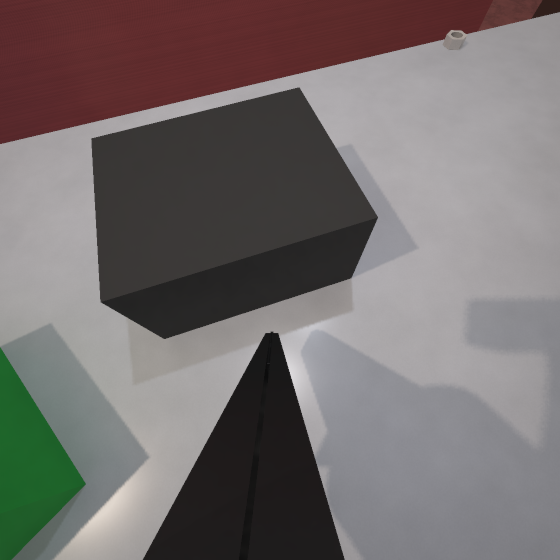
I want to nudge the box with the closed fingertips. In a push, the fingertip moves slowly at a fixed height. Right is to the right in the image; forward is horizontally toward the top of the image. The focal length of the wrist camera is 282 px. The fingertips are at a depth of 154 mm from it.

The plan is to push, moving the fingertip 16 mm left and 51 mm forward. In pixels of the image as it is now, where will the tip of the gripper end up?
[247, 263]

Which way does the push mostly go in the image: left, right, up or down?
up

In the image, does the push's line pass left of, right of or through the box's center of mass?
Through it

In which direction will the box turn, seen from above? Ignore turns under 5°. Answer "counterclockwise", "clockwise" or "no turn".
no turn
